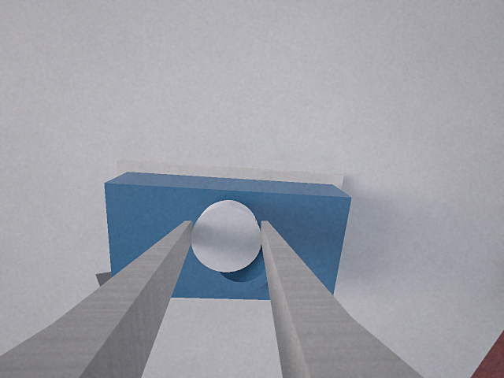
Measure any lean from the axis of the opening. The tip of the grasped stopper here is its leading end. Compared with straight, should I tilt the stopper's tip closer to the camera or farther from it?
Closer to the camera.

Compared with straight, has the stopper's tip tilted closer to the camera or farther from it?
Farther from the camera.

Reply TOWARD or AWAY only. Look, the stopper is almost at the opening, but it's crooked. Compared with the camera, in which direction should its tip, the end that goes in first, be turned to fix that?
TOWARD

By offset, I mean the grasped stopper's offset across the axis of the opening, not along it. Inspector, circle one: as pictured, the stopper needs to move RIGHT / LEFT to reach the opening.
Right

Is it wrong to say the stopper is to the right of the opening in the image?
Yes

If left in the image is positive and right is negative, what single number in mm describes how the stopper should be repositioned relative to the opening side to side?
-6.8 mm

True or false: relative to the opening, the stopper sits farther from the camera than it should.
False
